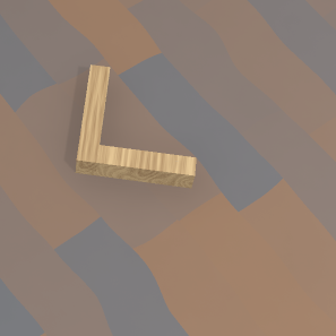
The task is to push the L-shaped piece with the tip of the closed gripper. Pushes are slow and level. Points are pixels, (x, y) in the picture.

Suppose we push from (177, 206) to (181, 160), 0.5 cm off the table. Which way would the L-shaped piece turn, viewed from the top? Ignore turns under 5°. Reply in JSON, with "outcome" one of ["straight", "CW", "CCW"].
{"outcome": "CCW"}
